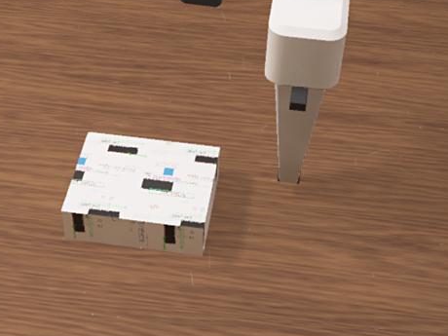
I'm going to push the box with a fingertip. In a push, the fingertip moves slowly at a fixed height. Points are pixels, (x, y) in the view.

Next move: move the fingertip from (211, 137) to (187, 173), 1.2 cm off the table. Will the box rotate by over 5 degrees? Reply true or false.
true

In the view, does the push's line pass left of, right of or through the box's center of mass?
Right of it

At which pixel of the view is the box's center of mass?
(143, 192)
